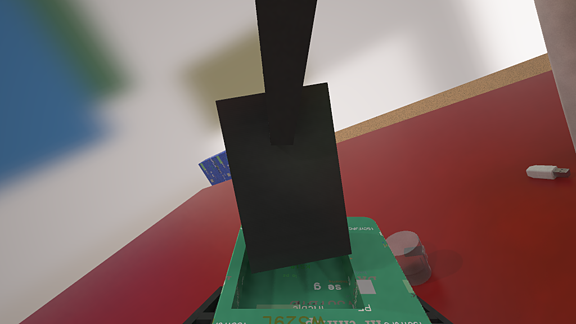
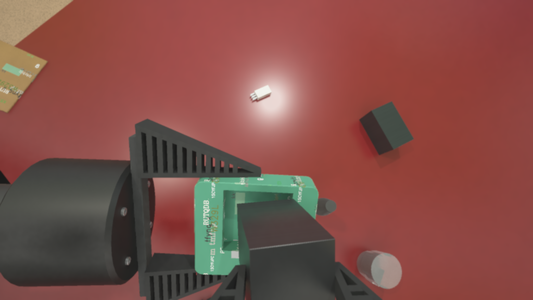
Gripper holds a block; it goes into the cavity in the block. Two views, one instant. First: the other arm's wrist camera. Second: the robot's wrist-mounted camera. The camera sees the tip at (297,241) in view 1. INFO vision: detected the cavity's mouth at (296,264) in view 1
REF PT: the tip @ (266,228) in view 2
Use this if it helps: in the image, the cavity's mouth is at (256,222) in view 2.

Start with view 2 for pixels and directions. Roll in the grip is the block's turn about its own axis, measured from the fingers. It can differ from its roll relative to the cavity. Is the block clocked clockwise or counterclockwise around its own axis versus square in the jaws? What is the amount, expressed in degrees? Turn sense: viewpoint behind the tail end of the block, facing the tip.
counterclockwise, 1°
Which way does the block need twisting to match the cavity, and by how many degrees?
Clockwise, 4°
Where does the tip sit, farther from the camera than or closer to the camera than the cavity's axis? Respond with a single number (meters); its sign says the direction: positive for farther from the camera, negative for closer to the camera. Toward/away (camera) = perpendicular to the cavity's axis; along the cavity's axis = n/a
0.0009
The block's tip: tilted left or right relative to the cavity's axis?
left
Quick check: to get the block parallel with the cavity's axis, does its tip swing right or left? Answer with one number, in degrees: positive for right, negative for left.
10
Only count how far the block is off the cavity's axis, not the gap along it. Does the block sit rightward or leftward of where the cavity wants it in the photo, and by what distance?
Rightward, 6.3 mm
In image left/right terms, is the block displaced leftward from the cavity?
No
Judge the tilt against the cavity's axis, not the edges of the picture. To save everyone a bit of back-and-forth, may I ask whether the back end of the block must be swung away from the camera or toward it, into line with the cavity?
Away
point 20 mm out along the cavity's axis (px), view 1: (297,220)
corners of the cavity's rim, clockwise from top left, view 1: (248,233), (341,233), (365,308), (231,308)
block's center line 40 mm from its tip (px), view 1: (280,147)
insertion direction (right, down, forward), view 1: [-0.02, 0.95, 0.32]
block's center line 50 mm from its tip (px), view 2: (287,272)
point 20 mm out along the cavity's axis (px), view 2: (256,241)
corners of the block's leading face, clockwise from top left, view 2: (236,203), (293,198), (294,252), (238,259)
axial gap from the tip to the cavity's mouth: 0.0061 m
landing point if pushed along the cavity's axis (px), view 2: (266,223)
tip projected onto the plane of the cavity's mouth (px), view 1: (297,254)
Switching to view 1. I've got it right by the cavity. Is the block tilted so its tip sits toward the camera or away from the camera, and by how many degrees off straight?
Tip toward the camera, 9°
